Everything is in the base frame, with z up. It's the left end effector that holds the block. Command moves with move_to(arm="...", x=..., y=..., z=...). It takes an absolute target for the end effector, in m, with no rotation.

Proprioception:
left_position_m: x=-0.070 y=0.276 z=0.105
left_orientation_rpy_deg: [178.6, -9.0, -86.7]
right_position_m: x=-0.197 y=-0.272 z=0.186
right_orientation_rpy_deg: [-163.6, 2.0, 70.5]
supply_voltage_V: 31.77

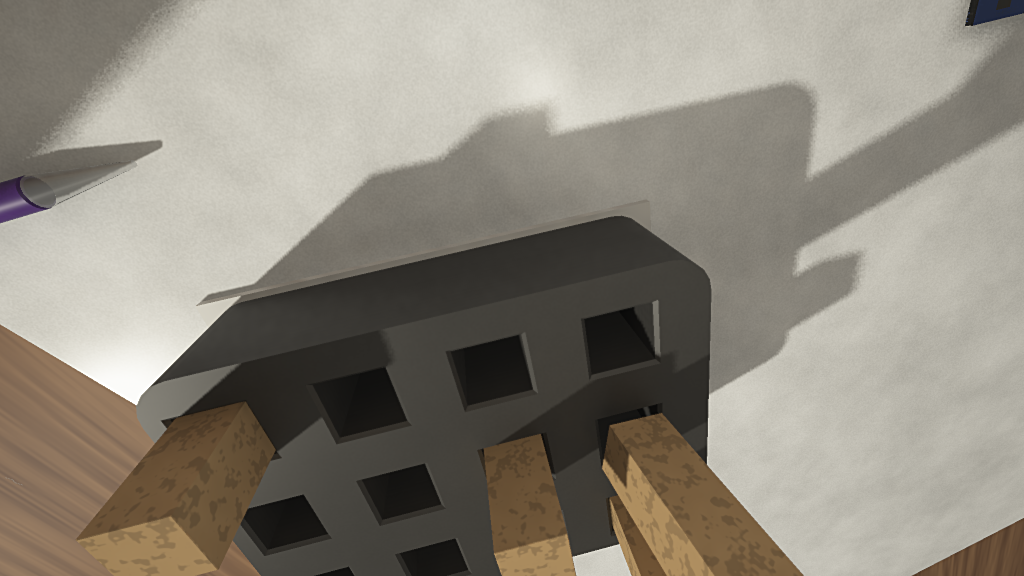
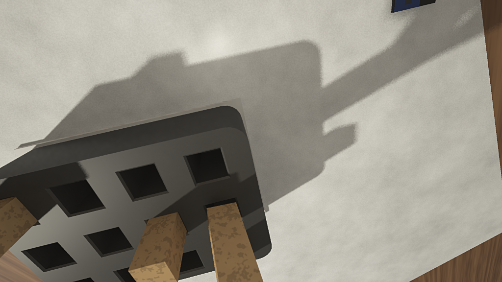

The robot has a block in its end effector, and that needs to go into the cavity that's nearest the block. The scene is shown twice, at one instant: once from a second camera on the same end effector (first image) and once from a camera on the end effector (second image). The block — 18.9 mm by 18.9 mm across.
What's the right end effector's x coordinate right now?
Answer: -0.197
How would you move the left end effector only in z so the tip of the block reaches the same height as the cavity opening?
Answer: move_to(arm="left", x=-0.070, y=0.276, z=0.102)
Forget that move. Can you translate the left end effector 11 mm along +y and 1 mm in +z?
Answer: move_to(arm="left", x=-0.070, y=0.287, z=0.106)
